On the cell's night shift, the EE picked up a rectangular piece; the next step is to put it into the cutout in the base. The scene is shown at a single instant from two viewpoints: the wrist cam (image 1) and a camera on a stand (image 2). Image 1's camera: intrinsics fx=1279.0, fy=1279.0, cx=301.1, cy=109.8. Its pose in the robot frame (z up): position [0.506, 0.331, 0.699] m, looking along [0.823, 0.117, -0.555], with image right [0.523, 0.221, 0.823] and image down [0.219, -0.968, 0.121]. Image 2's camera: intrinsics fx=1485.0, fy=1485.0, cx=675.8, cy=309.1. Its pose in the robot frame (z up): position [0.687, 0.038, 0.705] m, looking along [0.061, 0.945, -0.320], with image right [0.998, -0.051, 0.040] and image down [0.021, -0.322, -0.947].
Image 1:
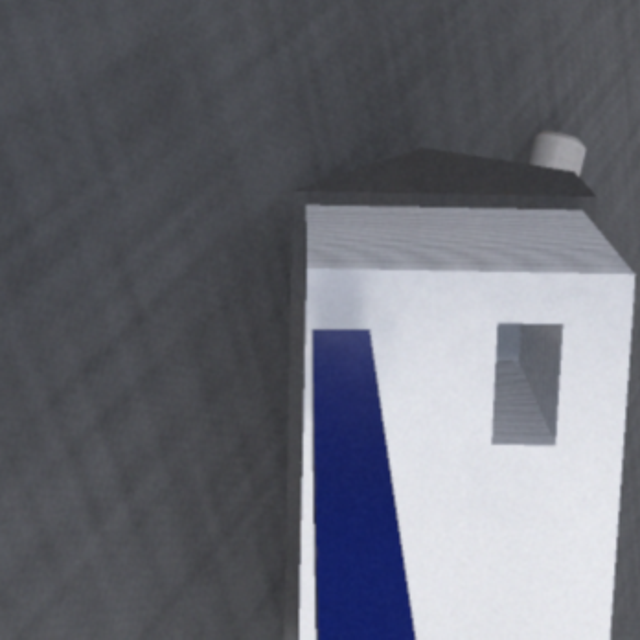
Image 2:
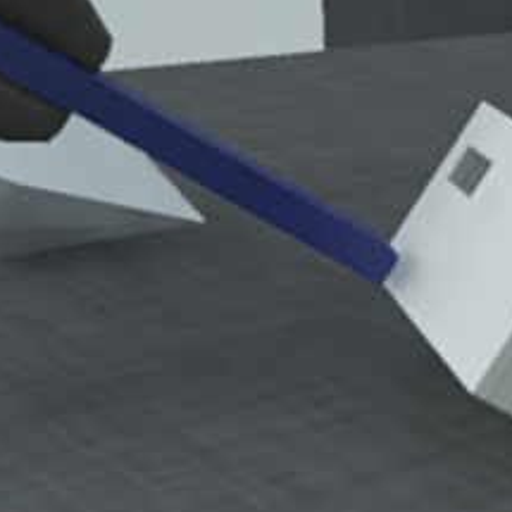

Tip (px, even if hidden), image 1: [340, 384]
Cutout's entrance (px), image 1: [526, 385]
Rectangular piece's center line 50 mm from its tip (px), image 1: [357, 615]
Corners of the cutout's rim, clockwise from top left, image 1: [497, 322], [563, 323], [556, 446], [491, 444]
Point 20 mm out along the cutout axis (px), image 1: [557, 455]
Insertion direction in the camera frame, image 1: [0.00, -0.19, 0.98]
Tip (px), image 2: [383, 261]
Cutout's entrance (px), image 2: [469, 171]
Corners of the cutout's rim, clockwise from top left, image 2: [469, 143], [494, 162], [470, 199], [446, 179]
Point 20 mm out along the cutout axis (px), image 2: [384, 117]
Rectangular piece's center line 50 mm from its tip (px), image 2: [150, 128]
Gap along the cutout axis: 4.2 mm
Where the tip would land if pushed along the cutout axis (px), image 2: [401, 271]
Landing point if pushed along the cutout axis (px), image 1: [339, 371]
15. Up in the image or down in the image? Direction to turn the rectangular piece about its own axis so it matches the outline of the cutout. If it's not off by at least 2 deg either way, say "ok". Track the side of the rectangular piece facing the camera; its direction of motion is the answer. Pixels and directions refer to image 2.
ok
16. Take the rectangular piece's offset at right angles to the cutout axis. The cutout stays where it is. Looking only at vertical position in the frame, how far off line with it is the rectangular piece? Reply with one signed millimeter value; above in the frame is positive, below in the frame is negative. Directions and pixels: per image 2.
-23.8 mm
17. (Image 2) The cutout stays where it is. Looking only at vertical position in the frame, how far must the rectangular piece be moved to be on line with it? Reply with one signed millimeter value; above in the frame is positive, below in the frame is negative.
+23.8 mm
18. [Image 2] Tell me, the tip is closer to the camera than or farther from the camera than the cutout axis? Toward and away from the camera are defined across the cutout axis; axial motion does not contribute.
Farther
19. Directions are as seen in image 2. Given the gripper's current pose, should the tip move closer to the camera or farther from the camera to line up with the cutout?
Closer
